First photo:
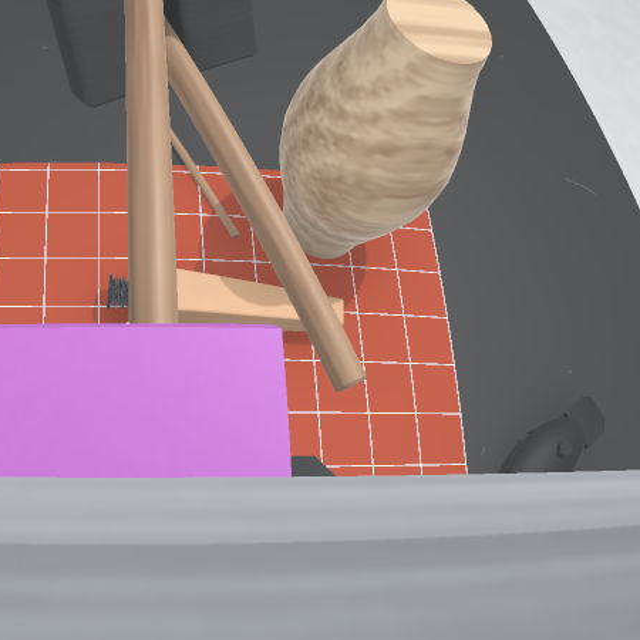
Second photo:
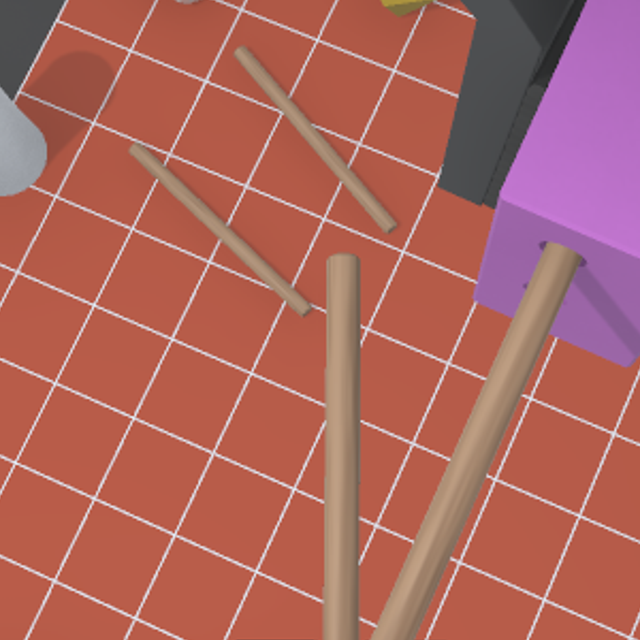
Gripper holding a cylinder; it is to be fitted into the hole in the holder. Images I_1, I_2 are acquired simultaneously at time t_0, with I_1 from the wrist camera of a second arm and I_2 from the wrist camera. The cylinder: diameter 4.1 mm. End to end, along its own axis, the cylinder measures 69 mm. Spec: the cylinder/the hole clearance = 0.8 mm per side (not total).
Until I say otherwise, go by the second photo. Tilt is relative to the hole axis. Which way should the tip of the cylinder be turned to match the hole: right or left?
Right

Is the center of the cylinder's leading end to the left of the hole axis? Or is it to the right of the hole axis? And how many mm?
left, 24 mm

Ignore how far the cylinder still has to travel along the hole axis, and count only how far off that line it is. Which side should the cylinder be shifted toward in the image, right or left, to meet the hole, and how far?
Right, 24 mm

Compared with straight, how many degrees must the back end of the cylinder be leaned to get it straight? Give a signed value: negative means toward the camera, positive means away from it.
+8°

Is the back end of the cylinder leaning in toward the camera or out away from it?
toward

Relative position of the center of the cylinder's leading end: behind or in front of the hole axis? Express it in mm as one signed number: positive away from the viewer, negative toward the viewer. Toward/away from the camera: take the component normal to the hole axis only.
5
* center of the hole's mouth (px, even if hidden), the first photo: [145, 418]
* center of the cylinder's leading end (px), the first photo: [352, 386]
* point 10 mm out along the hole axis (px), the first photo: [143, 328]
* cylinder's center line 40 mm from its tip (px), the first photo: [199, 101]
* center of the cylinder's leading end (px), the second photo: [343, 257]
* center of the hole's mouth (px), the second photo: [544, 294]
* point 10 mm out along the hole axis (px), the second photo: [511, 369]
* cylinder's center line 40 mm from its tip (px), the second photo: [341, 586]
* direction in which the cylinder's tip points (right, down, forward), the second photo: [0.00, -0.95, 0.30]
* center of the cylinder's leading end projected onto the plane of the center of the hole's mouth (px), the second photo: [360, 223]
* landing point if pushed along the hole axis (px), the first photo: [355, 426]

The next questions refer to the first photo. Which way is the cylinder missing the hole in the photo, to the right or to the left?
It's missing it to the right.
